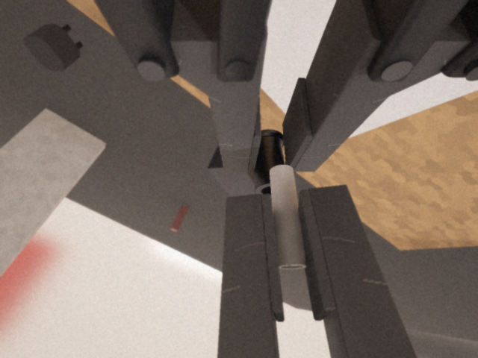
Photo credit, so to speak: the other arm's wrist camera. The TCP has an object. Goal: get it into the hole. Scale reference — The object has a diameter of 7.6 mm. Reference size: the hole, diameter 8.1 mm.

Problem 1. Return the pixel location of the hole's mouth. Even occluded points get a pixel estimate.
(272, 190)

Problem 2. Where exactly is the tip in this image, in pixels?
(281, 171)

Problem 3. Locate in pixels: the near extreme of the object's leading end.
(280, 164)

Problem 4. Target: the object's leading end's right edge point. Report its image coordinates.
(293, 169)

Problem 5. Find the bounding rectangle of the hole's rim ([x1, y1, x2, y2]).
[261, 186, 282, 195]

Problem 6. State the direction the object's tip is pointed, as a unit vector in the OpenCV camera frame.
[0.00, -0.88, 0.48]

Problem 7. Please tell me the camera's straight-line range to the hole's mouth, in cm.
9.3 cm

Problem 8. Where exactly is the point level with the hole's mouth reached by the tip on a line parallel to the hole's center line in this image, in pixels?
(281, 169)

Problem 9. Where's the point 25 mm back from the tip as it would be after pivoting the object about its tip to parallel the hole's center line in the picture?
(293, 248)

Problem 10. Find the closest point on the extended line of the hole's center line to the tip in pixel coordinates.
(272, 192)

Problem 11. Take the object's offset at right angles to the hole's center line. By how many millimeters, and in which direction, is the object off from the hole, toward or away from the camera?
15.6 mm toward the camera

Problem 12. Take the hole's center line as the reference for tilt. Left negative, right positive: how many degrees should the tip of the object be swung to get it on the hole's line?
-2°
